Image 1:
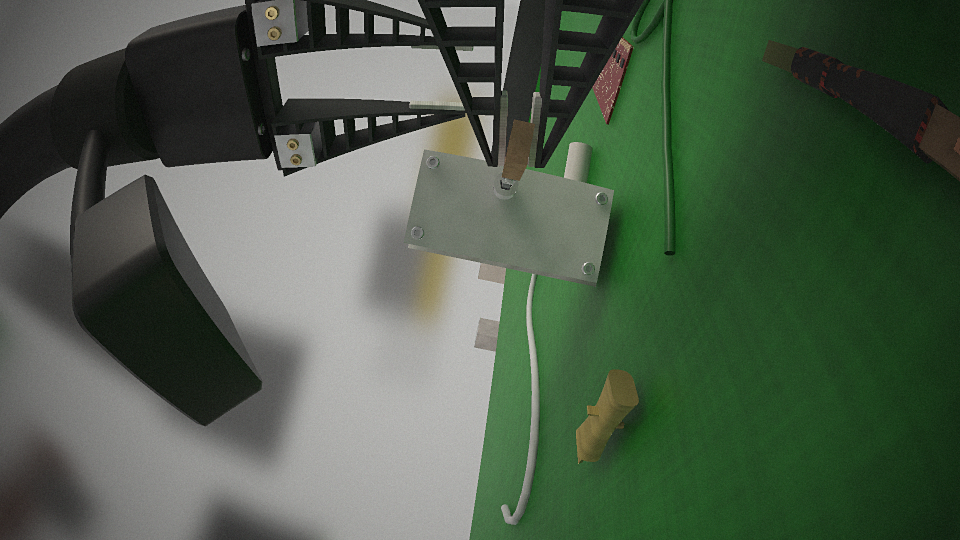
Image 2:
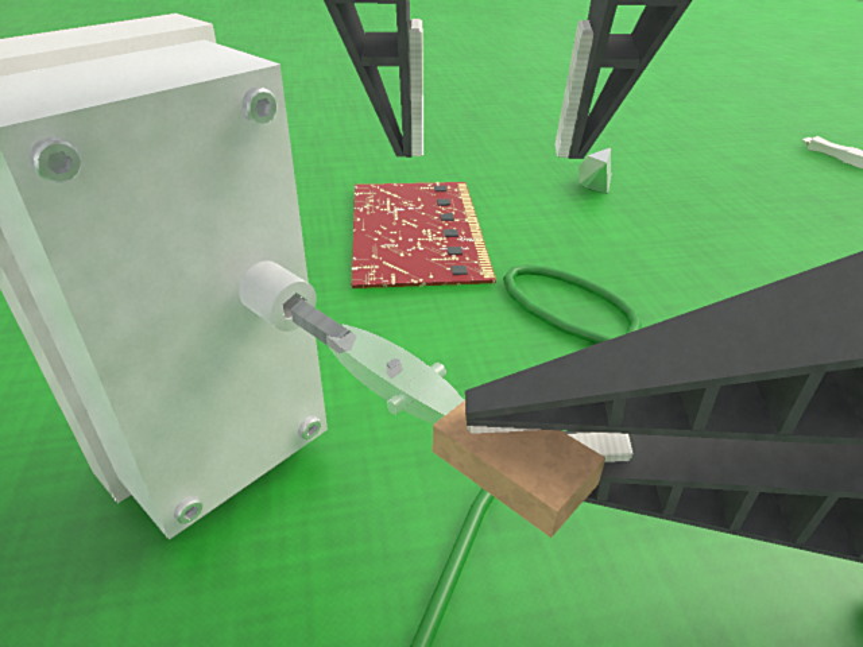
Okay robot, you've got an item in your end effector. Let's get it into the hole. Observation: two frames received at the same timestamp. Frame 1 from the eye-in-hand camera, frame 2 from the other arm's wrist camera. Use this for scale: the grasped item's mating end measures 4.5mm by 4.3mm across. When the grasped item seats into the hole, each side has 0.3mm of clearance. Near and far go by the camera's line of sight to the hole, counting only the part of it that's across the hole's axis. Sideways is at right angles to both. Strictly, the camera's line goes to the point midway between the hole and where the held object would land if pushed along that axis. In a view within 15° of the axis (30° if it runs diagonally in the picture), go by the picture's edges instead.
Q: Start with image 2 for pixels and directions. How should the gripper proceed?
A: It's lined up and straight, so slide it straight in.
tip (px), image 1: (506, 183)
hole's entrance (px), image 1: (506, 184)
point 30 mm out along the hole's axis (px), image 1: (511, 168)
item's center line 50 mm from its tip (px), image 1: (517, 151)
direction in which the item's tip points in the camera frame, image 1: [0.01, -0.04, 1.00]
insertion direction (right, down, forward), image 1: [0.01, -0.04, 1.00]
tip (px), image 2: (299, 310)
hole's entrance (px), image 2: (294, 306)
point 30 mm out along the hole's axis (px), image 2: (409, 383)
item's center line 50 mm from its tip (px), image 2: (519, 457)
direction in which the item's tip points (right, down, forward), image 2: [-0.73, -0.42, 0.53]
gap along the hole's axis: 2 mm
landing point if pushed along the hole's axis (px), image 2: (294, 307)
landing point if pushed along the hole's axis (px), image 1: (506, 184)
